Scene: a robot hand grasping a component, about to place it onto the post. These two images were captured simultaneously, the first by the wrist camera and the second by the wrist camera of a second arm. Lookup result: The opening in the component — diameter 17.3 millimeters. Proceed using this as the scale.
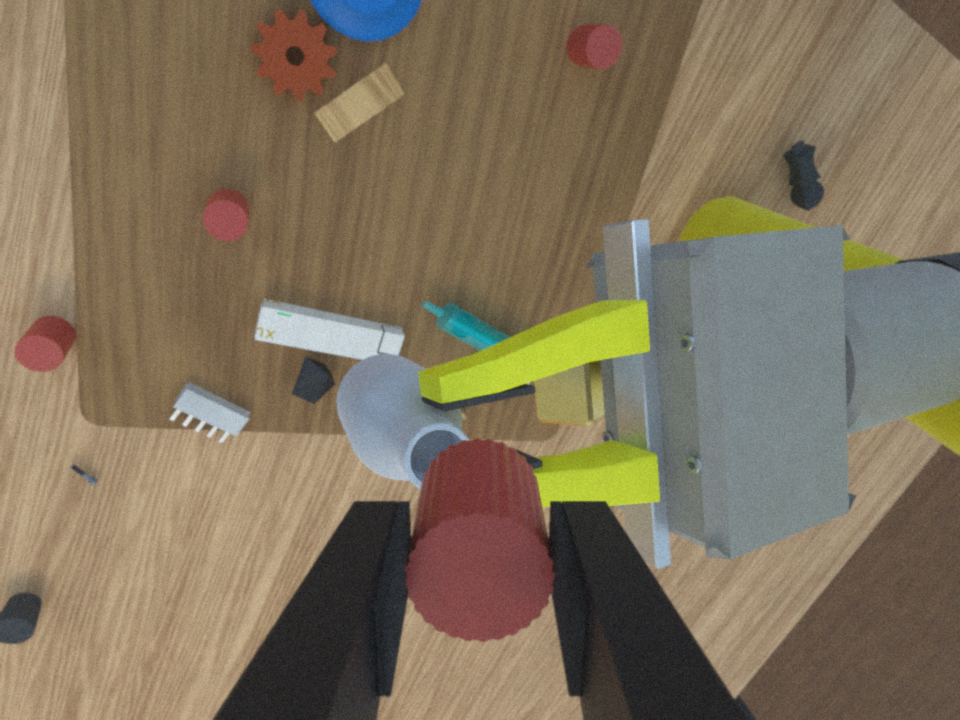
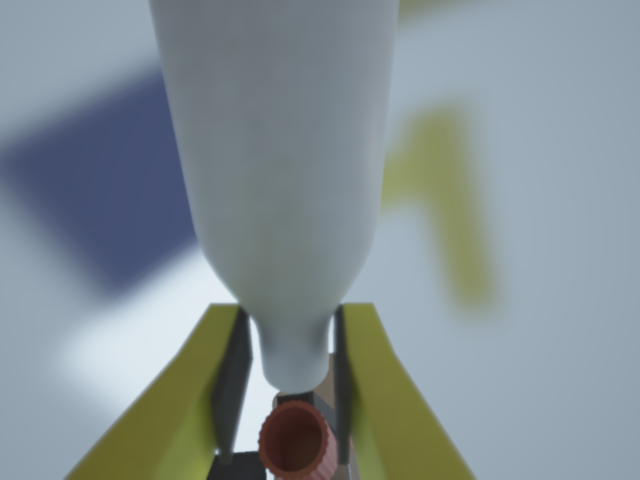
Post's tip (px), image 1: [439, 458]
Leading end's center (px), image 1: [479, 492]
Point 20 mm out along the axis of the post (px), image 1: [462, 483]
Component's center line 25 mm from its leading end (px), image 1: [479, 578]
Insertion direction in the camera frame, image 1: [-0.30, -0.10, 0.95]
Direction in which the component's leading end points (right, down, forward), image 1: [0.00, -0.28, 0.96]
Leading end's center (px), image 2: [292, 438]
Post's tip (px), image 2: [295, 365]
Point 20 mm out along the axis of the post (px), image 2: [297, 413]
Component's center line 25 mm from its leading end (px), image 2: [307, 454]
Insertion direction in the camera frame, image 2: [0.00, -0.84, -0.55]
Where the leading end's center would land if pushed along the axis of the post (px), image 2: [287, 366]
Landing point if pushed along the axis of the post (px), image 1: [438, 450]
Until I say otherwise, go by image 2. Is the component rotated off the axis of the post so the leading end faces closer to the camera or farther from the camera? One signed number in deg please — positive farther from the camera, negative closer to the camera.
-17
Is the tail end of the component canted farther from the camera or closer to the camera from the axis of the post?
Farther
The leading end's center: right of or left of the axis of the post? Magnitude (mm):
Left, 1.9 mm
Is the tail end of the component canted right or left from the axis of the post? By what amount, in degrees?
Right, 10°
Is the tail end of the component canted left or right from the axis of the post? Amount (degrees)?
Right, 10°
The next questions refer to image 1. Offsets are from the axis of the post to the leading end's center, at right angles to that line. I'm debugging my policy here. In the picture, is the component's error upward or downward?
Upward
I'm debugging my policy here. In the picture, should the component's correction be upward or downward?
Downward
